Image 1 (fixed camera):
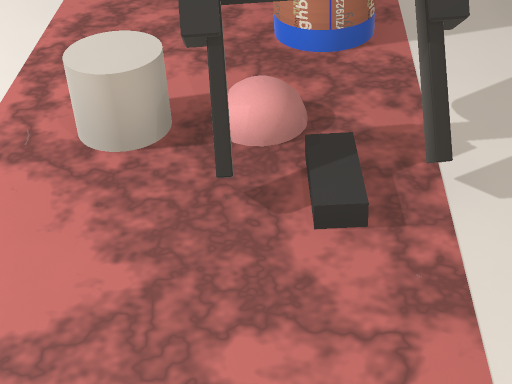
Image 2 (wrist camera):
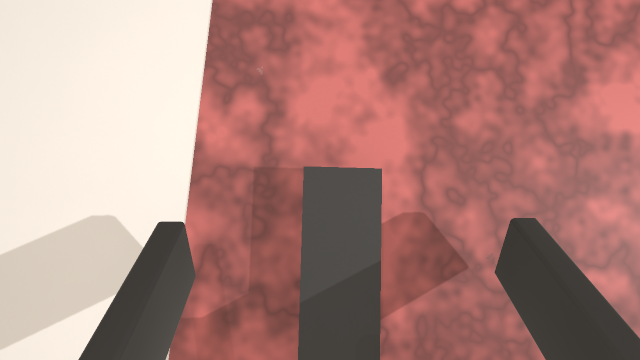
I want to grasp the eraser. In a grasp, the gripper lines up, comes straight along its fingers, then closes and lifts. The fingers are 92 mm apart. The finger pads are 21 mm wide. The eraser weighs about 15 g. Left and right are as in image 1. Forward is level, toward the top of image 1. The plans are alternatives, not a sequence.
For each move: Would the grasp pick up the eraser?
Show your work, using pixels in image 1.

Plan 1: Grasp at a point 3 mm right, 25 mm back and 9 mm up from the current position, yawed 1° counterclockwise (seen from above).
Open fingertips: (237, 193) and (448, 177)
Their height above the table: 24 mm
Way in: clear.
Between the pads: nothing. They close 6 mm short of it.
Answer: No.

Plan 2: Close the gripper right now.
Open fingertips: (233, 176) and (431, 162)
Their height above the table: 15 mm
Way in: clear.
The fingers overlap it by 5 mm from their tips.
Width at the pads: 24 mm
Once gripped, the pads press on it head-on.
Weight: about 15 g
Center of mass: (334, 178)
The pads can hold that.
Answer: Yes.

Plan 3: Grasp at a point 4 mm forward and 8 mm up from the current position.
Open fingertips: (231, 158) and (429, 144)
Their height above the table: 23 mm
Way in: clear.
Between the pads: nothing. They close 4 mm short of it.
Answer: No.
